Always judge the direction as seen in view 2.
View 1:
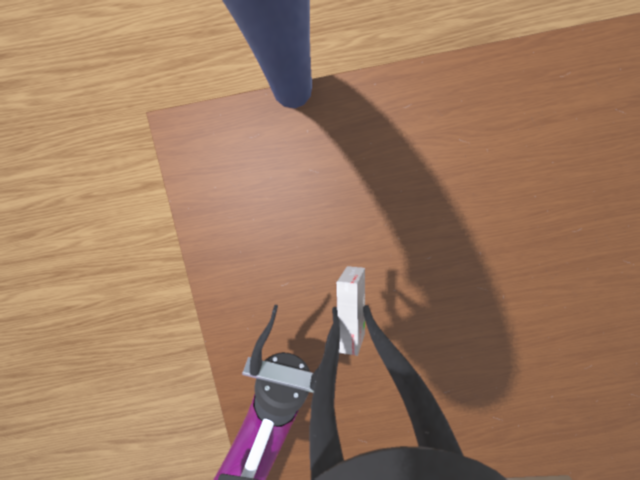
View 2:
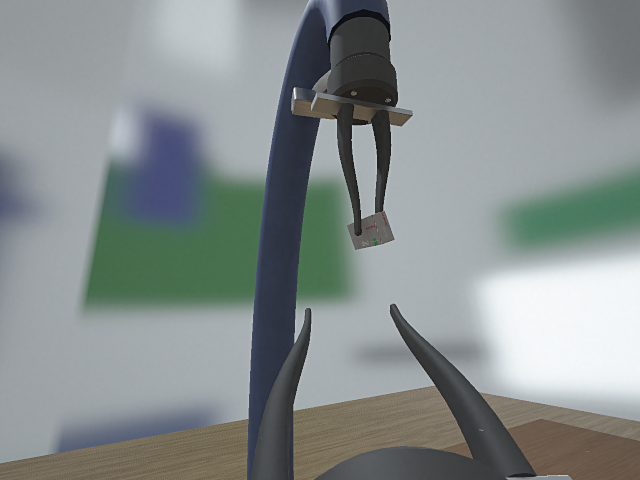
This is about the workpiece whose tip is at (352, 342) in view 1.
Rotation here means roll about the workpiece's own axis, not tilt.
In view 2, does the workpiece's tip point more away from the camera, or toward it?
Toward
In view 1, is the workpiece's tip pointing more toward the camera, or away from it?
Away
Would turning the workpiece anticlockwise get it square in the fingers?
No
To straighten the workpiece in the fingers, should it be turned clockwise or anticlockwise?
Clockwise
